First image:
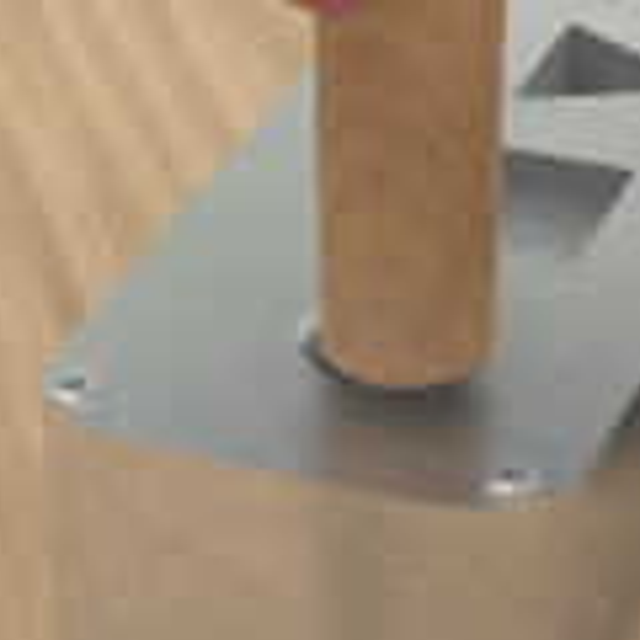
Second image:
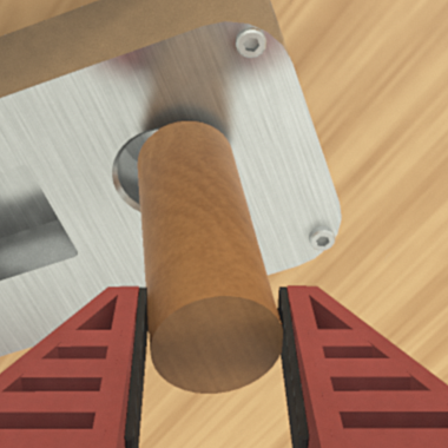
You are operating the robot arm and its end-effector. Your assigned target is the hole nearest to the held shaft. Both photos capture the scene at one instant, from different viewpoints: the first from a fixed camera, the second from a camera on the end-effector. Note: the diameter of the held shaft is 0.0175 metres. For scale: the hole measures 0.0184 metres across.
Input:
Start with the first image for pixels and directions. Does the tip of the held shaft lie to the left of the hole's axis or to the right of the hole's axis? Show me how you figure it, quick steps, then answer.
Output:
Leading end at (406, 338), hole at (394, 340)
Gap along the axis ≈ 3.1 mm
Pushed straight in, it lands at (404, 368)
Its miss has a component of 11.5 px right
Scale that way ≈ 9.99 px/mm
Offset = 11.5 / 9.99 = 1.2 mm
Answer: right

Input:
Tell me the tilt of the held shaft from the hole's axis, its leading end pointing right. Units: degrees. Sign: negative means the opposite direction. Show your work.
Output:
Leading end at (406, 338)
30 mm back along its center line: (409, 33)
If it were straight, that would be at (424, 25)
The difference has a component of 14.3 px left
At about 10.91 px/mm, that's 14.3 / 10.91 = 1.3 mm
Its back end leans asin(1.3 / 30) = 2° that way, so its leading end points right
Answer: +2

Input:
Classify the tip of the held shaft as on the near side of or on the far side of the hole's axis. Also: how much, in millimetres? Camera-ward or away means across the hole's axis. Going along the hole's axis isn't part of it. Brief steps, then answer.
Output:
The first image: leading end at (406, 338), hole at (394, 340)
The second image: leading end at (185, 163), hole at (166, 174)
Let g be the gap along the axis, d the offset away from the first image's camera, and s the offset to the right in the first image
s ≈ 1.2 mm
In the first image it looks 0.2 mm out along the axis: 0.89 g + 0.45 d = 0.2
In the second image it looks 3.6 mm across the axis (right is positive): -0.78 d - 0.63 s = 3.6
Solving: g = 3.0 mm, d = -5.6 mm
Answer: near side, 5.6 mm
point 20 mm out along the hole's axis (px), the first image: (405, 141)
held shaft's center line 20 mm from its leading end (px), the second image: (197, 231)
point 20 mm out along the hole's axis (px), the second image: (166, 241)
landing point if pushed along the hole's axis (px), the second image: (185, 154)

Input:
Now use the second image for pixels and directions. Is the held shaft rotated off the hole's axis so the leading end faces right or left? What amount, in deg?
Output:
left, 4°

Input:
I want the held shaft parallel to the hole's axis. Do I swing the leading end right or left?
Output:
right

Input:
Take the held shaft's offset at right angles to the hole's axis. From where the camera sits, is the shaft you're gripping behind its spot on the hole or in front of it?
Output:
In front

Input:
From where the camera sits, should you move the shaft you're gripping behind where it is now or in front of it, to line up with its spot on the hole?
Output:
Behind
